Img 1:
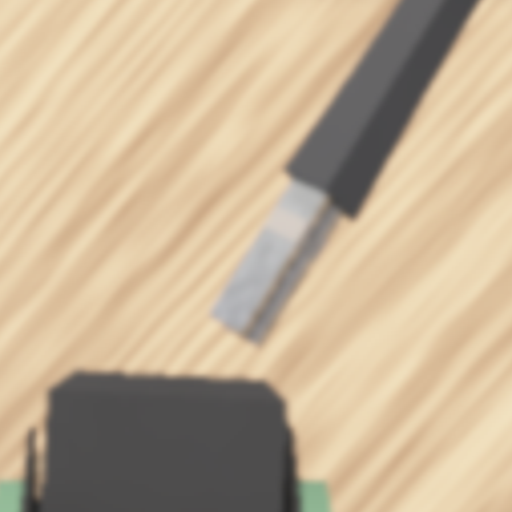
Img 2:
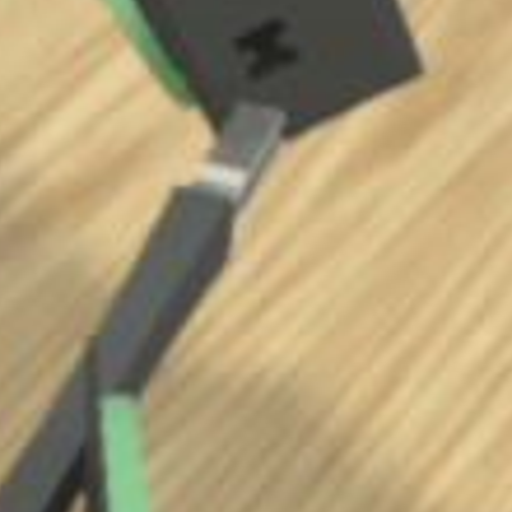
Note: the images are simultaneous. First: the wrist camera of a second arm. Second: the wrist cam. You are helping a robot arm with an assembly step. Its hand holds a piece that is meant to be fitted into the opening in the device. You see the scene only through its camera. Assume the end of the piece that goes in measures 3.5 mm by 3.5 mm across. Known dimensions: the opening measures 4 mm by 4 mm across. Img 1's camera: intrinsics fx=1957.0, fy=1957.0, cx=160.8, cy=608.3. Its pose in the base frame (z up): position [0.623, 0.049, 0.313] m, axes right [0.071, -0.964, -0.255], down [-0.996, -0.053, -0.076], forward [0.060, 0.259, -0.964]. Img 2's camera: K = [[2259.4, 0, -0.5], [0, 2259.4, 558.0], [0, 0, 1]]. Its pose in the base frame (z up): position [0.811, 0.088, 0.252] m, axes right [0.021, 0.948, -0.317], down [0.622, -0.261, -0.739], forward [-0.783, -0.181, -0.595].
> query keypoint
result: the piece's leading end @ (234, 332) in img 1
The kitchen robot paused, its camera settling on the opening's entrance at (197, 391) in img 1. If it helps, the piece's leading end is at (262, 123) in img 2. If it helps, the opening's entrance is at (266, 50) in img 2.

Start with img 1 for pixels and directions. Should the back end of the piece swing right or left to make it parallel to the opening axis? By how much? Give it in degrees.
left, 29°
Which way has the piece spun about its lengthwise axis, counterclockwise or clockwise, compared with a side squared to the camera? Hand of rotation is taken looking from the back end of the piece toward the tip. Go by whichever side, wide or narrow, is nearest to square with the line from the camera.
clockwise
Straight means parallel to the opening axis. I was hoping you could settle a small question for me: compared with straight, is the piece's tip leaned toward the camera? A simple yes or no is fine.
No
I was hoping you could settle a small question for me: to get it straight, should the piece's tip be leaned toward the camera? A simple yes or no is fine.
Yes
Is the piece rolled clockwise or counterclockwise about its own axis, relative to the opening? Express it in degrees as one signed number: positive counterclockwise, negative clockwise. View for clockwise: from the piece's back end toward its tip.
-29
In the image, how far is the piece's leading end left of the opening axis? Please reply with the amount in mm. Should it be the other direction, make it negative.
-3
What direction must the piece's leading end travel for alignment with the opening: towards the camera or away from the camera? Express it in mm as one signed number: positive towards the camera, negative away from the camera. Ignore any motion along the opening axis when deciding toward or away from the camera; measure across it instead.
3
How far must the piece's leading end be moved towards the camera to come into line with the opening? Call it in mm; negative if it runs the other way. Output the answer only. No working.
3
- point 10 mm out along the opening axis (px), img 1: (205, 260)
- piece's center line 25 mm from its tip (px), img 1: (406, 55)
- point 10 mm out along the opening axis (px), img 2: (280, 105)
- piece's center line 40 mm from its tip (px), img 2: (50, 475)
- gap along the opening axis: 5 mm
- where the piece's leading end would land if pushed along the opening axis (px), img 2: (255, 95)
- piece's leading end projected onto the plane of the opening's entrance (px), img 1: (230, 397)
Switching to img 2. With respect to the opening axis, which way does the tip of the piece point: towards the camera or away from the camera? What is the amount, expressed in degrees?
towards, 6°
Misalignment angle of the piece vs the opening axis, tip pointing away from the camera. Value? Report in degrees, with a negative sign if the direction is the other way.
-6
